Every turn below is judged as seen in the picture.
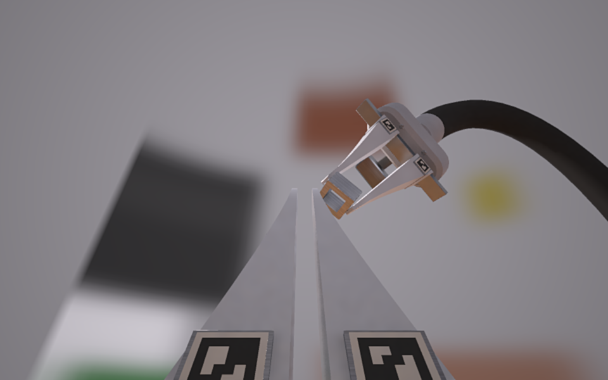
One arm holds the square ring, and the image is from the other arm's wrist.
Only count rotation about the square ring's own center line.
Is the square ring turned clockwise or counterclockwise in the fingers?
Counterclockwise
